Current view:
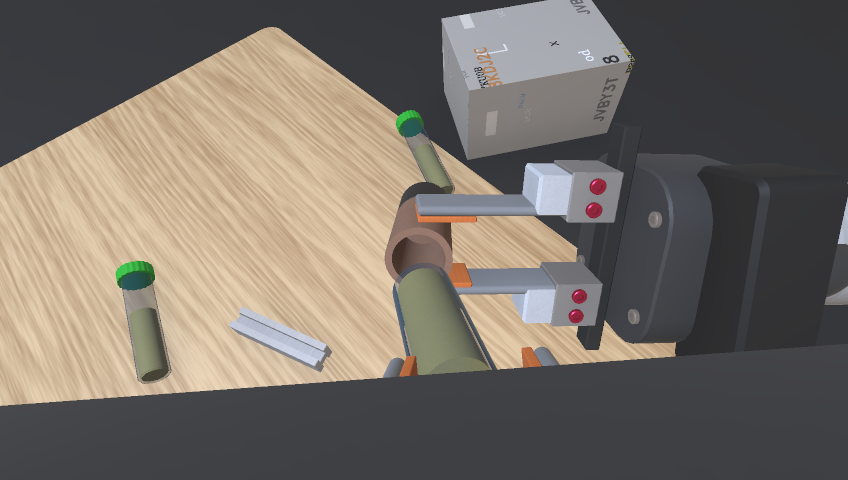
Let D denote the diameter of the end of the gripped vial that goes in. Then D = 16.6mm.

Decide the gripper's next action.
Tilt the gripped vial's tail end 12 degrees left and 3 degrees away from the camera, pivoting on its tip. Shift the gripped vial 1.9 mm left and 0.5 mm away from the camera. Then guide it straight in.

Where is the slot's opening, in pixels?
(418, 259)

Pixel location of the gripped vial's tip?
(421, 288)

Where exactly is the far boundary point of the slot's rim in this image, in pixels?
(416, 283)

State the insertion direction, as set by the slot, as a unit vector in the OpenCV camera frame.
[0.02, -0.35, 0.94]

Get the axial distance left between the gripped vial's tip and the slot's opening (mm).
20.4 mm

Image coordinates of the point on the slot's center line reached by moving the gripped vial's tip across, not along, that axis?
(415, 289)

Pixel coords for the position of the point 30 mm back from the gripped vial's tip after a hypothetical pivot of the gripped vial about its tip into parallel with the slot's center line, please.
(416, 354)

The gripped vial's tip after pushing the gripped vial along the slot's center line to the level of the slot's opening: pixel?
(424, 258)
